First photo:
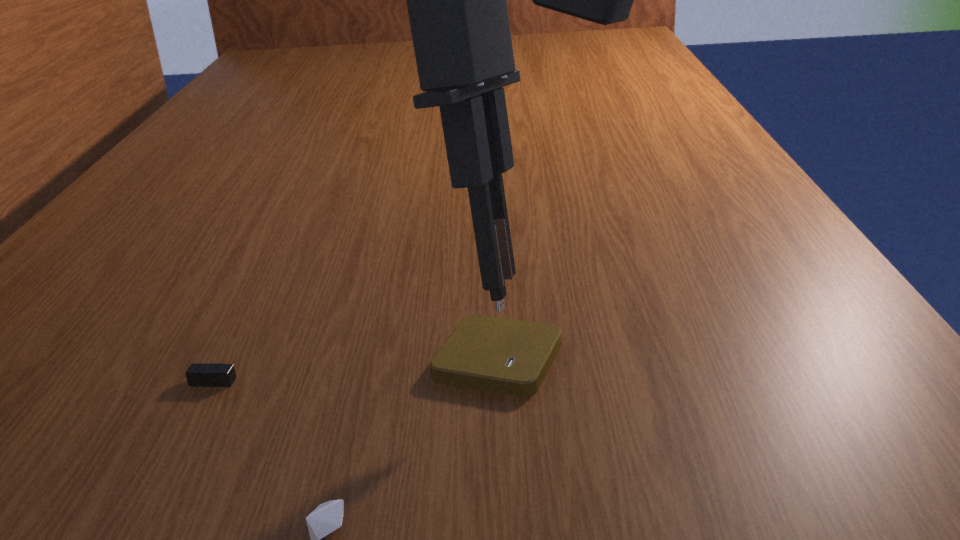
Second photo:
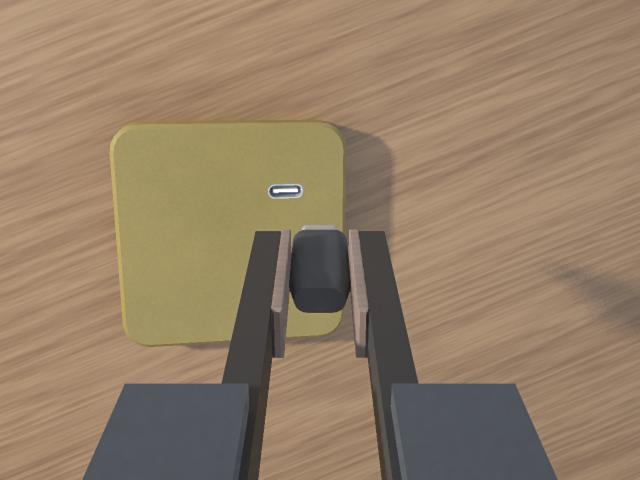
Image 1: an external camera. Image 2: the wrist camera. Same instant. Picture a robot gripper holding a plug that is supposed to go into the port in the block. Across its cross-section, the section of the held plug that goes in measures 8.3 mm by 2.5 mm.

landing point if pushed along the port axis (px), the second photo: (300, 199)
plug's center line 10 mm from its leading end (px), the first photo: (498, 292)
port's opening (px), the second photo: (285, 191)
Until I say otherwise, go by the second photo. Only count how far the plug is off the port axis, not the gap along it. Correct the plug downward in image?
No
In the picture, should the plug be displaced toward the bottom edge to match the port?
No
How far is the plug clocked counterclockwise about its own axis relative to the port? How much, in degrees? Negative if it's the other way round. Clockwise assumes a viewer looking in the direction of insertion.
0.8
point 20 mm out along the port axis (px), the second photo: (294, 206)
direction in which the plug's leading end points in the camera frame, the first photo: [0.14, 0.95, 0.27]
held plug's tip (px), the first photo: (500, 310)
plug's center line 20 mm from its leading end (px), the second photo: (320, 268)
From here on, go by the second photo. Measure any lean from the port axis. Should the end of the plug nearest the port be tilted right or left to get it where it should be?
left
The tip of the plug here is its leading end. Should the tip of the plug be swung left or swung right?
It should be swung left.
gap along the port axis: 35.0 mm
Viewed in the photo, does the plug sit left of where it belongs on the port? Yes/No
No
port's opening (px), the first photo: (510, 362)
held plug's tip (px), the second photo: (320, 229)
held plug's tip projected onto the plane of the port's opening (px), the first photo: (503, 365)
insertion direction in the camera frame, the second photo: [-0.15, -0.26, 0.95]
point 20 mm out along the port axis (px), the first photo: (508, 331)
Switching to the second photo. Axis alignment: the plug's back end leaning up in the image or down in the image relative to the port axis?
down
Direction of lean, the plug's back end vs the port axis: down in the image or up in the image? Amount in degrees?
down, 8.6 degrees
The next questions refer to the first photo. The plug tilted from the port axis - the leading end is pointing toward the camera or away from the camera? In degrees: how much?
toward, 11.2 degrees
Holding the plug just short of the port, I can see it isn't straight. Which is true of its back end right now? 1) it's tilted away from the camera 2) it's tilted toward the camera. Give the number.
1
